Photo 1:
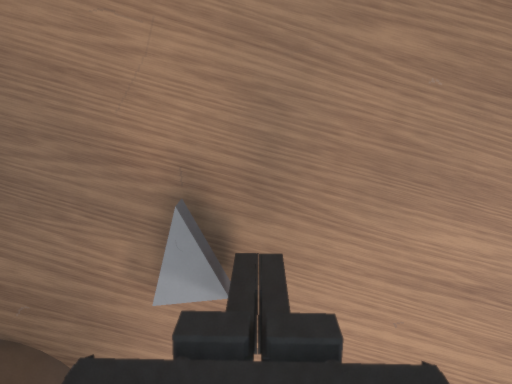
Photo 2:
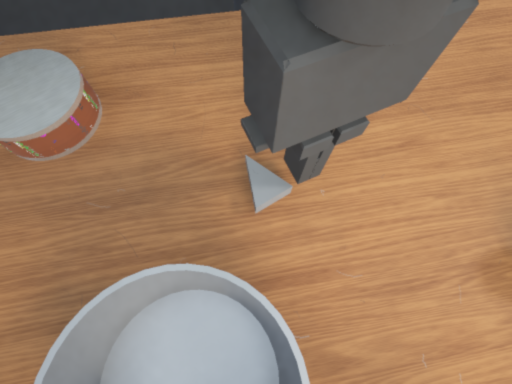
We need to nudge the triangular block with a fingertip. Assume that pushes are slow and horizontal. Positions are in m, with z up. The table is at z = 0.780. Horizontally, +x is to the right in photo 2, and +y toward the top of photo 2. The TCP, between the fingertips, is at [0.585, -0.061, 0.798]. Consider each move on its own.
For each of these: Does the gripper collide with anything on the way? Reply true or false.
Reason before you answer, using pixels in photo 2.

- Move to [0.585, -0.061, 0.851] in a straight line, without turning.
Path of the gripper's tip: [301, 167] to [315, 127]
Height above the table: 0.018 m to 0.071 m
Nothing is in the way.
Answer: false

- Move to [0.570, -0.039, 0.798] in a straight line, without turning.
Path of the gripper's tip: [301, 167] to [279, 141]
Height above the table: 0.018 m to 0.018 m
Nothing is in the way.
Answer: false

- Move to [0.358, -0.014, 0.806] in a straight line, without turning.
Path of the gripper's tip: [301, 167] to [10, 106]
Height above the table: 0.018 m to 0.026 m
After 0.165 m, a finger hits the can at [69, 107].
Answer: true
